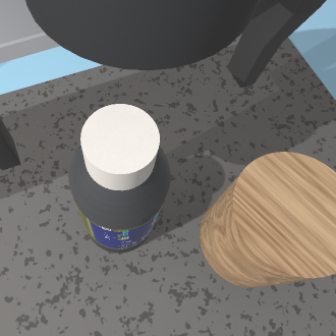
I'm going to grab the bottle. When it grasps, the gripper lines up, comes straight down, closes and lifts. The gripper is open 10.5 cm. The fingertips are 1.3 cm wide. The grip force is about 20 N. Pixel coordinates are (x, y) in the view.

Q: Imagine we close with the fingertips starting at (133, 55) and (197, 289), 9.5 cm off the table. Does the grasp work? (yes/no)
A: no
